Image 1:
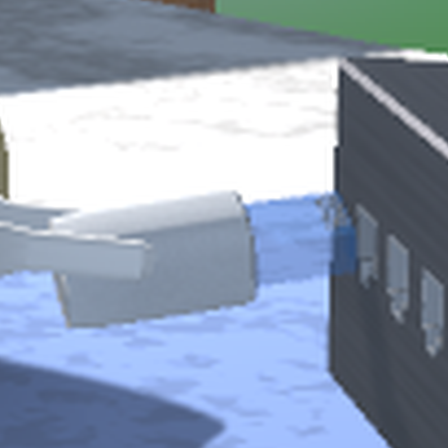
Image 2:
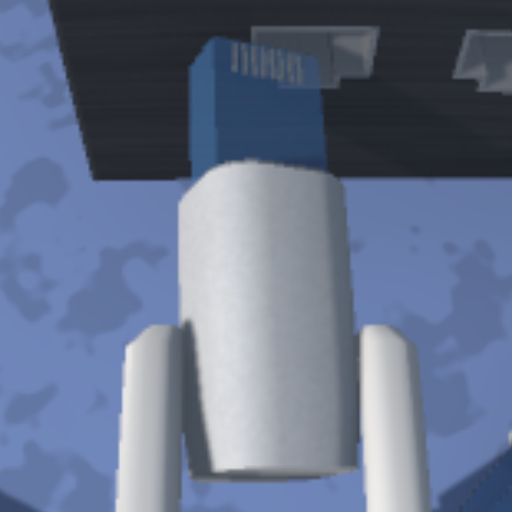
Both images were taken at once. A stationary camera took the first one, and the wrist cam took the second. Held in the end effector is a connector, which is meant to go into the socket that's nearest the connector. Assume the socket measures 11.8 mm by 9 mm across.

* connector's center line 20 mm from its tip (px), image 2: [262, 240]
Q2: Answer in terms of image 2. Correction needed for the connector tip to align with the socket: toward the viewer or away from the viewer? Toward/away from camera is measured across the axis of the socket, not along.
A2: away
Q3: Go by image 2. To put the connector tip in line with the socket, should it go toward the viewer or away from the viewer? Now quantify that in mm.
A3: away, 0.9 mm
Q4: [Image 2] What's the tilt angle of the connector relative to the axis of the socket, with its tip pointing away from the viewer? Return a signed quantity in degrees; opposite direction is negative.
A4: -9
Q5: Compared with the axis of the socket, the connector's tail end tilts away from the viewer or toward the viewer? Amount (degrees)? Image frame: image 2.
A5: away, 9°
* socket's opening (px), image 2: [312, 52]
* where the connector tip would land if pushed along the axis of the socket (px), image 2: [252, 49]
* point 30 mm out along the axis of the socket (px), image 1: [158, 239]
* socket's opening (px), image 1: [366, 240]
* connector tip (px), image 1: [347, 229]
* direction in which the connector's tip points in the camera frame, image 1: [0.96, -0.18, 0.20]
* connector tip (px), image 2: [253, 60]
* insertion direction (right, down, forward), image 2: [-0.01, -0.90, 0.43]
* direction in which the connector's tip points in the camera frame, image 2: [-0.04, -0.96, 0.28]
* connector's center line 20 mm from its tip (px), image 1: [212, 250]
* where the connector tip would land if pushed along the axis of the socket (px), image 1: [358, 229]
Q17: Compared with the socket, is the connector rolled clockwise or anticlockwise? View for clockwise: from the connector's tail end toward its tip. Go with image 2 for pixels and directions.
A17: clockwise
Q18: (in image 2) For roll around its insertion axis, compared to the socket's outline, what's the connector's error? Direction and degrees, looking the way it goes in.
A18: Clockwise 23°
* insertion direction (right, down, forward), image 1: [0.97, -0.03, 0.23]
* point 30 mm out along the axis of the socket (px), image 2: [330, 310]
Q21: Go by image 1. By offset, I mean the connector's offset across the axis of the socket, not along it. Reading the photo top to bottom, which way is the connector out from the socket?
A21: Toward the top
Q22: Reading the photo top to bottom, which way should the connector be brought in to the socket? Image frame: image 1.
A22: Toward the bottom
